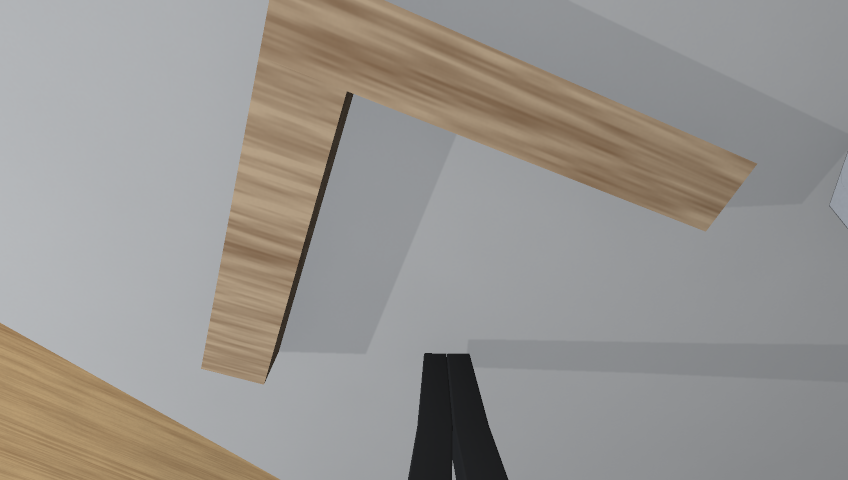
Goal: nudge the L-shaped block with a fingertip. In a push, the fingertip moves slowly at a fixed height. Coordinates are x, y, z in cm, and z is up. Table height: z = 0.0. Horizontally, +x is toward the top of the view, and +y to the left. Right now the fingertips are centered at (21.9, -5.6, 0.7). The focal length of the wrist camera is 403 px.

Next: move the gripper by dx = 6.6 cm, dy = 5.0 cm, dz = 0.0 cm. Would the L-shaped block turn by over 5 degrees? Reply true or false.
true
